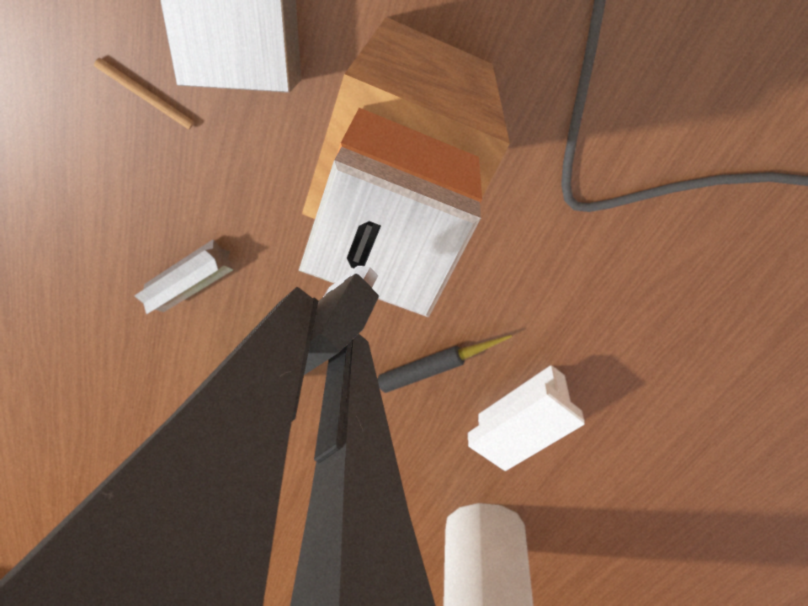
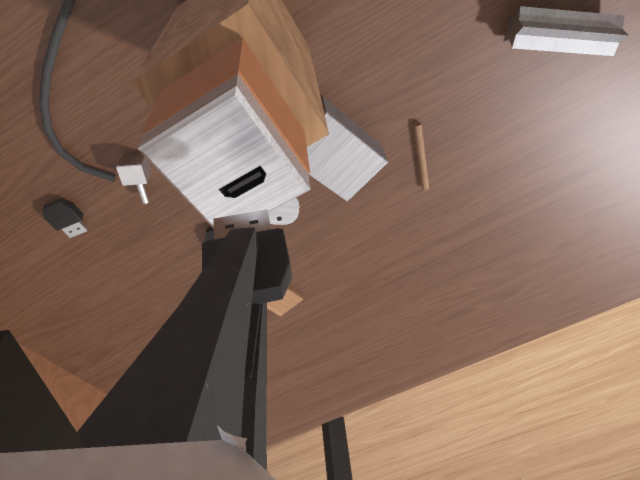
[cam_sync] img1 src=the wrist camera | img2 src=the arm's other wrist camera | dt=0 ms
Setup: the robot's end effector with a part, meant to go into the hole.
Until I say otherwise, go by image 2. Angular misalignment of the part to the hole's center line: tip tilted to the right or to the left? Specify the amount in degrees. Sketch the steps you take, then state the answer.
Tip at [241, 219]
10 mm back along its center line: [245, 246]
If it were straight, that would be at [240, 243]
The difference has a component of 5.0 px to the right
At about 4.14 px/mm, that's 5.0 / 4.14 = 1.2 mm
Its back end leans asin(1.2 / 10) = 7° that way, so its tip points to the left
Answer: left, 7°
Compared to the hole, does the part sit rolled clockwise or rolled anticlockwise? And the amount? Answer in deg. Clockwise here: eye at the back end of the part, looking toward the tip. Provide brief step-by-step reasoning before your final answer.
Across its tip, its midline runs from [215, 224] to [268, 214]
Matched to the hole, that would run from [220, 232] to [264, 206]
So it's rolled about 26° clockwise
Answer: clockwise, 26°
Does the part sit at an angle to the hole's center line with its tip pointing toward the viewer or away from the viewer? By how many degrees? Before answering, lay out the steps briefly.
Tip at [241, 219]
10 mm back along its center line: [245, 246]
If it were straight, that would be at [240, 243]
The difference has a component of 2.6 px away from the viewer
At about 3.14 px/mm, that's 2.6 / 3.14 = 0.8 mm
Its back end leans asin(0.8 / 10) = 5° that way, so its tip points toward the viewer
Answer: toward, 5°
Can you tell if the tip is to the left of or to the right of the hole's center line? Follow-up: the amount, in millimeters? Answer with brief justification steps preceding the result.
Tip at [241, 219], hole at [244, 183]
Gap along the axis ≈ 17.1 mm
Pushed straight in, it lands at [244, 184]
Its miss has a component of 0.0 px to the right
Scale that way ≈ 3.51 px/mm
Offset = 0.0 / 3.51 = 0.0 mm
Answer: 0.0 mm
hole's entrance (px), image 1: [362, 245]
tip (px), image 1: [350, 283]
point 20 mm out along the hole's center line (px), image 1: [348, 290]
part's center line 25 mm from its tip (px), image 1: [309, 353]
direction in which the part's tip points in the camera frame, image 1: [0.22, -0.55, 0.81]
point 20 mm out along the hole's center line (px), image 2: [241, 225]
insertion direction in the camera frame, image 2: [-0.09, -0.63, 0.77]
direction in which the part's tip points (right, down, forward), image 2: [-0.19, -0.70, 0.69]
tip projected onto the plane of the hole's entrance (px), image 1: [361, 245]
